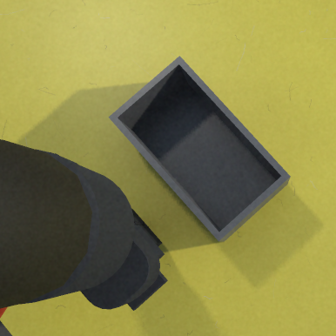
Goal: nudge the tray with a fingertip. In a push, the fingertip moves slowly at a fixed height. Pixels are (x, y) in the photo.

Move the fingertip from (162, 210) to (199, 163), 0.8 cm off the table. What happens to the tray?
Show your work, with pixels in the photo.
In the photo, it goes mostly up.
The center of mass is at (203, 153).
The push's line passes through the center of mass.
Pushing up, through the center of mass, slides it with almost no turn.
Answer: It slides along with almost no turn.
